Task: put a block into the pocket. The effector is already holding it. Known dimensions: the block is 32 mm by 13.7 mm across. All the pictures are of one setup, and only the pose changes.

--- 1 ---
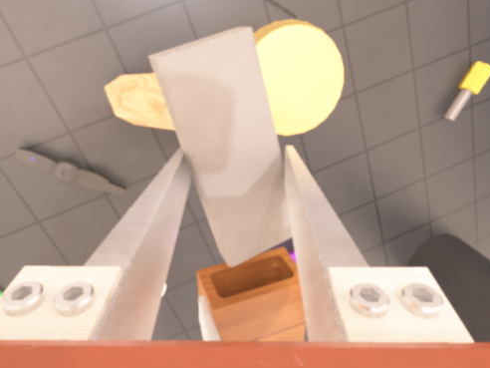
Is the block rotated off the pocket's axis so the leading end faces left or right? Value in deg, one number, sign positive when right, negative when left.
+14

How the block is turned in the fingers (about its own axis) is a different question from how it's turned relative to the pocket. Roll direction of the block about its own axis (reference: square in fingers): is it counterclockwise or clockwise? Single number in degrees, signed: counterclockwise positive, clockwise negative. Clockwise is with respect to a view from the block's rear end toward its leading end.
+24

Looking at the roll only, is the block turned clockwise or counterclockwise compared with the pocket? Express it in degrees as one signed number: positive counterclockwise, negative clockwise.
+2

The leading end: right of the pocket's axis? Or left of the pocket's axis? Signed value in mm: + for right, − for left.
+2.7
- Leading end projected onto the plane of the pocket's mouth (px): [258, 267]

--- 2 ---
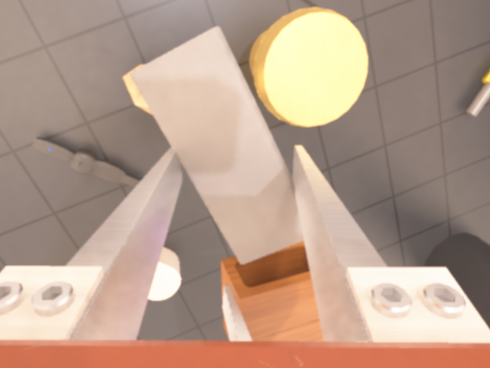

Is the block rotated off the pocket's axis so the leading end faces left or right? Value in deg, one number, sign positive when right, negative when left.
+26

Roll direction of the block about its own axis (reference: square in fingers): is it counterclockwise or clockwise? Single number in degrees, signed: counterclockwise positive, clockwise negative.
-1

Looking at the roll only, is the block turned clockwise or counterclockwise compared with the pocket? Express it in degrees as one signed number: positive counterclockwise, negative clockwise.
-21

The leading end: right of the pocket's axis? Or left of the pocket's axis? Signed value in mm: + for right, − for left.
-1.2
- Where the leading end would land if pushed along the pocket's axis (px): [275, 261]
